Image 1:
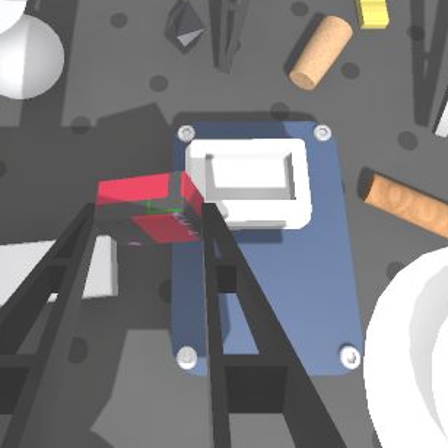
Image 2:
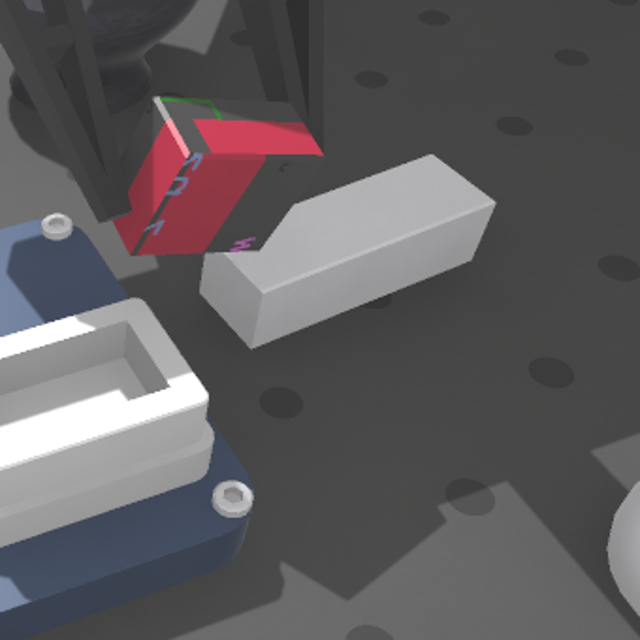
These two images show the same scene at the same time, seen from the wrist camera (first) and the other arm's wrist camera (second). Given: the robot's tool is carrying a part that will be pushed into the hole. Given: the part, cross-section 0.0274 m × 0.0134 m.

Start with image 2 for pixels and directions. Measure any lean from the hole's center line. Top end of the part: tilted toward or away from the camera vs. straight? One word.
toward

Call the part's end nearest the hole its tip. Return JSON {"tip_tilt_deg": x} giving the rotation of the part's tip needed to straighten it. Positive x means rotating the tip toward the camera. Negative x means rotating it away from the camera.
{"tip_tilt_deg": 3}

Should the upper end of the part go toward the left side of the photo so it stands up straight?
Yes

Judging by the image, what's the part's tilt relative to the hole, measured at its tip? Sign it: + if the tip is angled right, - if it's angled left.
-21°

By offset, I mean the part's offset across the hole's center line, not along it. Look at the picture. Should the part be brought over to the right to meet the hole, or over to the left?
left

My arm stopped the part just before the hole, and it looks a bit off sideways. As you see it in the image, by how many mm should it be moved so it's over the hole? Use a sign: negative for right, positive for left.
+18.3 mm

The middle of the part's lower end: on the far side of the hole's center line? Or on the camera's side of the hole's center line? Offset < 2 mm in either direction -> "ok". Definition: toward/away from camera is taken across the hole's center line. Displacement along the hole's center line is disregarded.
Far side
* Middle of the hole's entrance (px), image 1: (249, 175)
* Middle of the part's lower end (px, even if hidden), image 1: (164, 223)
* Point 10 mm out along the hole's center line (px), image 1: (253, 168)
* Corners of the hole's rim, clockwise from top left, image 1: (204, 152), (291, 152), (296, 200), (205, 200)
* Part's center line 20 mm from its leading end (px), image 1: (140, 198)
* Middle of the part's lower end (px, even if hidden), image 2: (179, 227)
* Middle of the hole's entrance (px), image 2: (62, 379)
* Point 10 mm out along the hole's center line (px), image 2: (62, 335)
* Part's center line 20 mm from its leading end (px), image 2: (237, 135)
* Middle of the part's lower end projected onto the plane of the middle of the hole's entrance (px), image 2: (175, 266)
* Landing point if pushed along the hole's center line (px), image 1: (165, 227)
